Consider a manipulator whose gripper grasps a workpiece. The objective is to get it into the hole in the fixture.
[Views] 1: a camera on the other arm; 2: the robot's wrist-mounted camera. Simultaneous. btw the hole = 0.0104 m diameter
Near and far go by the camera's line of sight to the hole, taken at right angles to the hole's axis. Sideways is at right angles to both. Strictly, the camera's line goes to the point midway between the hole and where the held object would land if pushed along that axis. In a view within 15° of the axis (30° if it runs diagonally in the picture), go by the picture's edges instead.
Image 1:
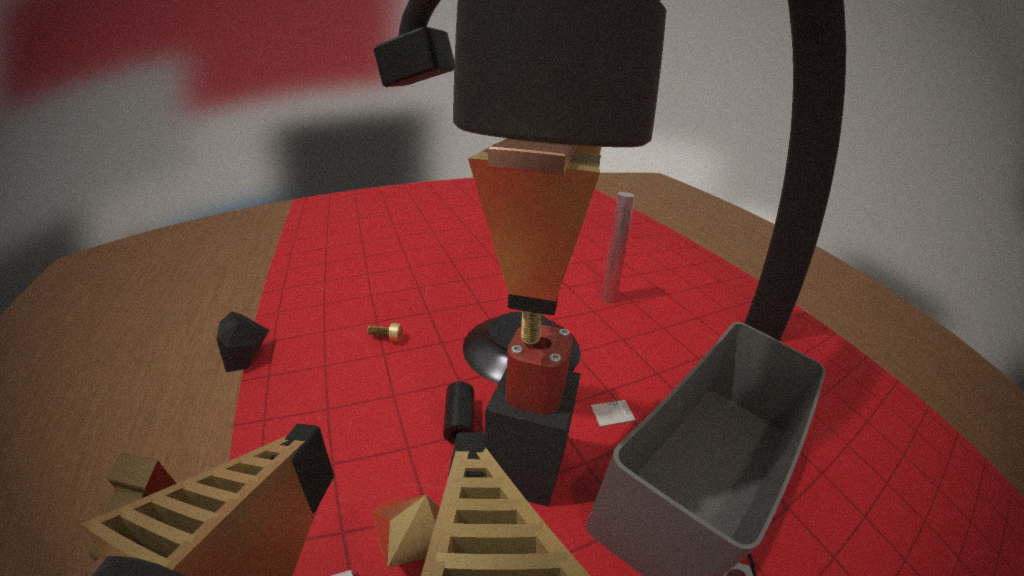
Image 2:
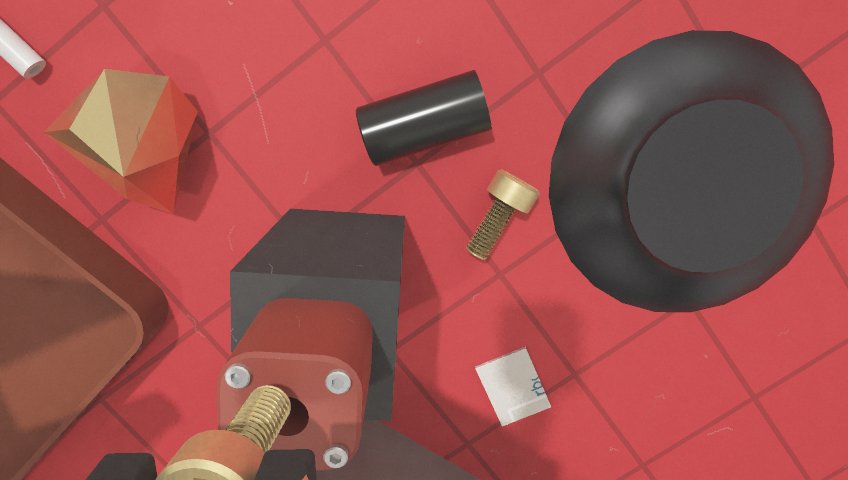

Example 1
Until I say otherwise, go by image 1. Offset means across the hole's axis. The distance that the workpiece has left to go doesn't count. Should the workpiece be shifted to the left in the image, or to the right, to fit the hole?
It should be shifted to the right.

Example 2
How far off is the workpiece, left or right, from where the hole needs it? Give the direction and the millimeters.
5.9 mm left

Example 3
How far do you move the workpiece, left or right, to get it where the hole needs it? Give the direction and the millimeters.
5.9 mm right

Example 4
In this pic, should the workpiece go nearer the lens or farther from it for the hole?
Farther

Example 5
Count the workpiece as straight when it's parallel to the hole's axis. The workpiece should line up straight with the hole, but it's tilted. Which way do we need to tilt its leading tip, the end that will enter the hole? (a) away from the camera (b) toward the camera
b
